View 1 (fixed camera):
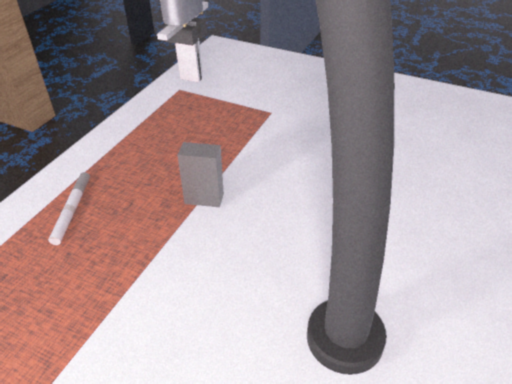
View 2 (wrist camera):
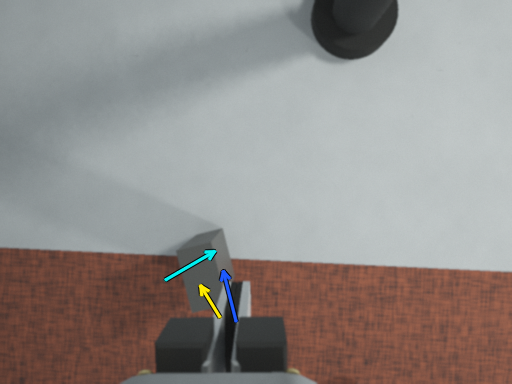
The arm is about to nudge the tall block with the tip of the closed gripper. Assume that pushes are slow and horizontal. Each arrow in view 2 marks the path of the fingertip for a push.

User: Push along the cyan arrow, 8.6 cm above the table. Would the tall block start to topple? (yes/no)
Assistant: yes

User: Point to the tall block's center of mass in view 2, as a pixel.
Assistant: [209, 264]
